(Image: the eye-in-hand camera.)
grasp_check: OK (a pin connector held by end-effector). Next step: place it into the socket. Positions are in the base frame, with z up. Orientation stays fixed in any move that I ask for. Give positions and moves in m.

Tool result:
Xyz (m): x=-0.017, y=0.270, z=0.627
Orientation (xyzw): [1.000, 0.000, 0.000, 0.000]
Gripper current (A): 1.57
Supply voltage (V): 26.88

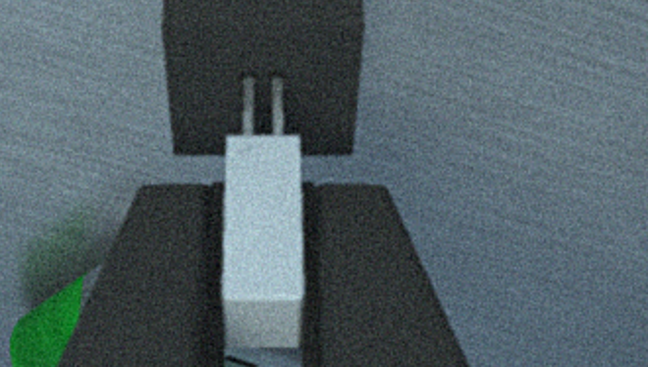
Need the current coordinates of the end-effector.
x=-0.017, y=0.270, z=0.627

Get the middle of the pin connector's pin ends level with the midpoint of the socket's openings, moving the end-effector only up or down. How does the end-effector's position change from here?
x=0.000, y=0.000, z=0.000
